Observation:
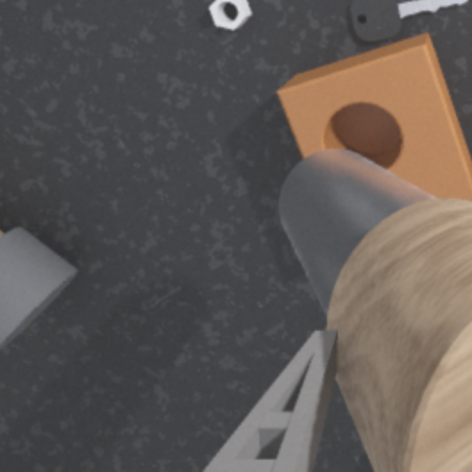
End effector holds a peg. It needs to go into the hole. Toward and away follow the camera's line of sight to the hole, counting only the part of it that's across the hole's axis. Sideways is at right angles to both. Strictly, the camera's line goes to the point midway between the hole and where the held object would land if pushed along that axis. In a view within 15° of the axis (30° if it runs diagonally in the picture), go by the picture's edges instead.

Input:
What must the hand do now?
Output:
Swing the peg's rear end 16° left and 22° away from the camera, pivoting on its leading end. Move the peg 1.4 mm right and 1.3 mm away from the camera. Then slide it straight in.
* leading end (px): (331, 200)
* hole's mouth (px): (362, 141)
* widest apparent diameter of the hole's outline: 79 px
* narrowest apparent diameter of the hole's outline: 74 px
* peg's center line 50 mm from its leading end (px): (383, 253)
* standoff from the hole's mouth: 51.2 mm
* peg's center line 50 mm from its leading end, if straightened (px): (278, 318)
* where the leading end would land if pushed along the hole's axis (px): (360, 137)
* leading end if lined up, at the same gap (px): (334, 205)
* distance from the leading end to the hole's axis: 1.9 mm
